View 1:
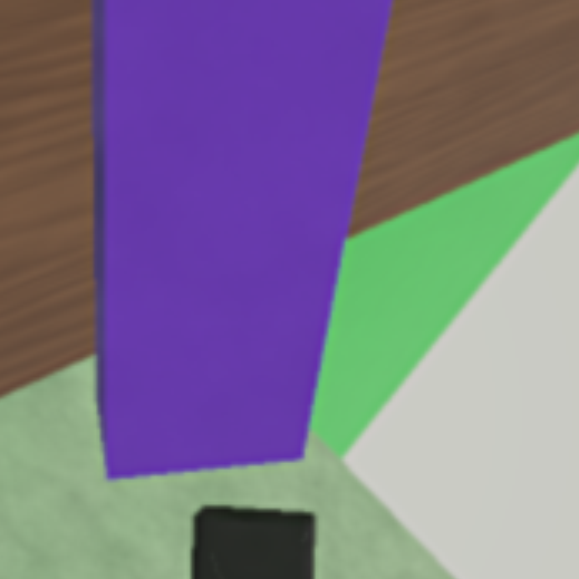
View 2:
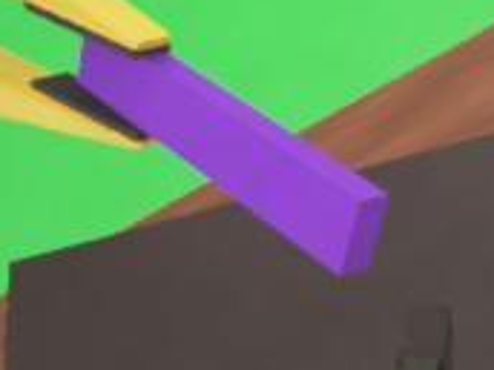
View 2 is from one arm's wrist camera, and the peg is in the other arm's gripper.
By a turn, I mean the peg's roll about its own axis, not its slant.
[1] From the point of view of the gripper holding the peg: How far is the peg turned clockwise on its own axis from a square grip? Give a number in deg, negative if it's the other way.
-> -9
